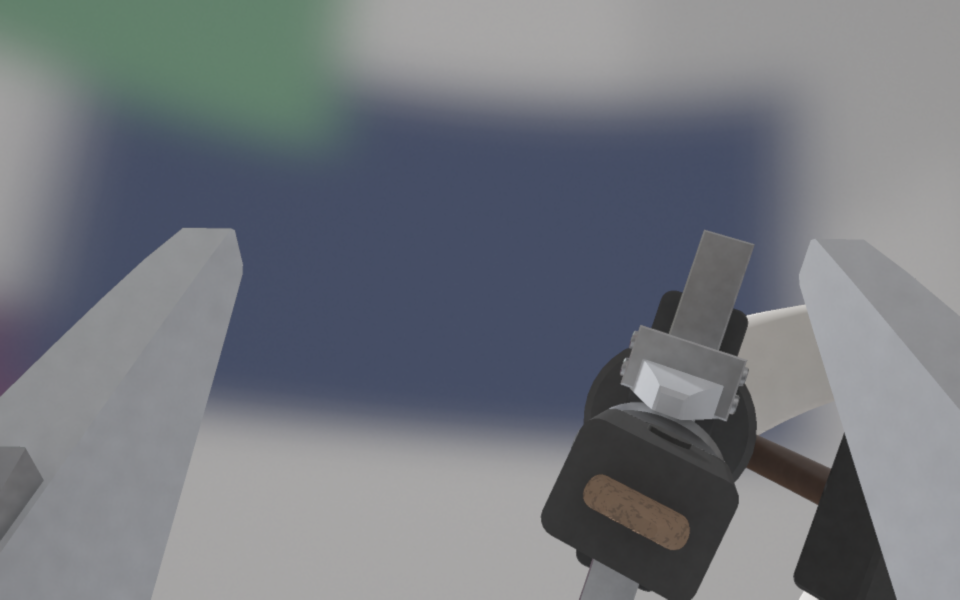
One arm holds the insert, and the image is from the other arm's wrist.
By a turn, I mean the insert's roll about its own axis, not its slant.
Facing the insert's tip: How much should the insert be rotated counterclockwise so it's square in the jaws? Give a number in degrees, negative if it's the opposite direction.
6
